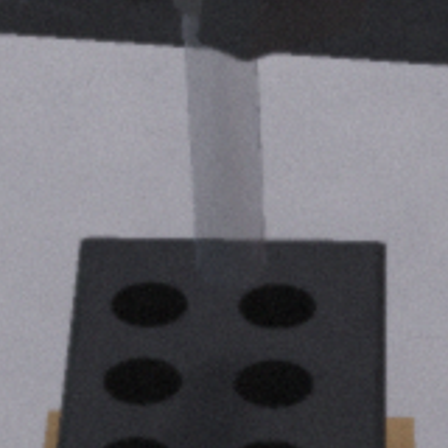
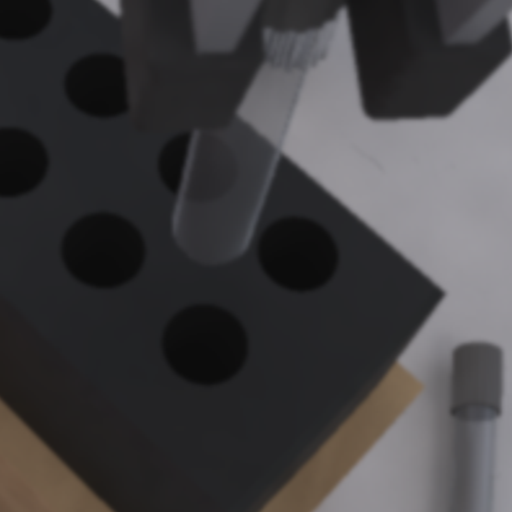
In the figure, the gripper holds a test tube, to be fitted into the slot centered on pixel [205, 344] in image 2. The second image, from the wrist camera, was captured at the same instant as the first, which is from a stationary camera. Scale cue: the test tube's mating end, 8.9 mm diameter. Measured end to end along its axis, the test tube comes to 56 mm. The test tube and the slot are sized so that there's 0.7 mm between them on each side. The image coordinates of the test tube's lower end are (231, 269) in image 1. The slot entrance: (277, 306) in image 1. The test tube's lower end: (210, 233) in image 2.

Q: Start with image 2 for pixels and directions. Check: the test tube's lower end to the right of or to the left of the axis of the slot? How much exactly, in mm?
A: 3.3 mm left

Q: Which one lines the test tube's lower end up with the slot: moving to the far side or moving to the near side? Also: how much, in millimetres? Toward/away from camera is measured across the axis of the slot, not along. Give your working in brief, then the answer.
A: Image 2: tip at (210, 233), slot at (205, 344)
Image 1: tip at (231, 269), slot at (277, 306)
Let g be the gap along the axis, d the offset away from image 2's camera, and s the offset to the right in image 2
s ≈ -3.3 mm
In image 2 it looks 11.9 mm out along the axis: 0.39 g + 0.92 d + 0.03 s = 11.9
In image 1 it looks 4.8 mm out along the axis: 0.81 g - 0.26 d + 0.53 s = 4.8
Solving: g = 10.8 mm, d = 8.5 mm
Answer: 8.5 mm to the near side

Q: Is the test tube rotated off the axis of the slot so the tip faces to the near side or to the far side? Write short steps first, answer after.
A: Tip at (210, 233)
30 mm back along its center line: (258, 67)
If it were straight, that would be at (252, 81)
The difference has a component of 15.0 px to the far side
At about 8.85 px/mm, that's 15.0 / 8.85 = 1.7 mm
Its top leans asin(1.7 / 30) = 3° that way, so its tip points to the near side
Answer: Near side

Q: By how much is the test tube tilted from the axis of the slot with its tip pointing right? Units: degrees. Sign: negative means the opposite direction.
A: 0
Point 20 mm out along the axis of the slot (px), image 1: (281, 181)
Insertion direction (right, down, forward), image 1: [0.08, 0.74, 0.67]
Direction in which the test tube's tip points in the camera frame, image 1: [0.14, 0.72, 0.68]
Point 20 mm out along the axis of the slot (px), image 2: (230, 271)
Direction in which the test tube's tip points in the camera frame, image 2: [-0.03, 0.54, 0.84]
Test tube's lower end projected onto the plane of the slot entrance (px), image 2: (198, 274)
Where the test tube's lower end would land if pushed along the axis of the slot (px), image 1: (230, 335)
